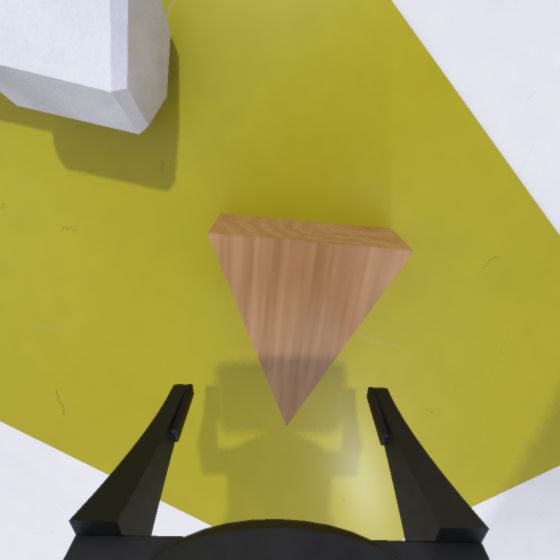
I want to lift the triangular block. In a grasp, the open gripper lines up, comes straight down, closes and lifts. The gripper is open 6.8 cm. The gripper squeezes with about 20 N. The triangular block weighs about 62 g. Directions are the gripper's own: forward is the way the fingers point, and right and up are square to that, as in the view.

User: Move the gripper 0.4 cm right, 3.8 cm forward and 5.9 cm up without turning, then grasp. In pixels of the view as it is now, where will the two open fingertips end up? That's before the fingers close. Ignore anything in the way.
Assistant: (211, 214) and (374, 216)

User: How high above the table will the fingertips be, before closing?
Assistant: 0.7 cm

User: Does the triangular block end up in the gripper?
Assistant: No.

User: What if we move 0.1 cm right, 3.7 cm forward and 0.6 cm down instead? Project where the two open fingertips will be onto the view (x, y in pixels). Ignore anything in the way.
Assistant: (214, 342) and (350, 344)

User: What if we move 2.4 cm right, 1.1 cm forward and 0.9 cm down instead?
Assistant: (257, 386) and (414, 389)

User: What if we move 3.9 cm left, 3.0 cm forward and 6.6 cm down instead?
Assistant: (151, 435) and (271, 437)

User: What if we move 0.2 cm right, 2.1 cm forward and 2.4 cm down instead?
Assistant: (214, 394) and (355, 397)

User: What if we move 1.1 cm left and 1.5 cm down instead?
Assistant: (170, 414) and (335, 417)

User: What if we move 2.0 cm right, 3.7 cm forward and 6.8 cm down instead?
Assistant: (256, 427) and (371, 429)
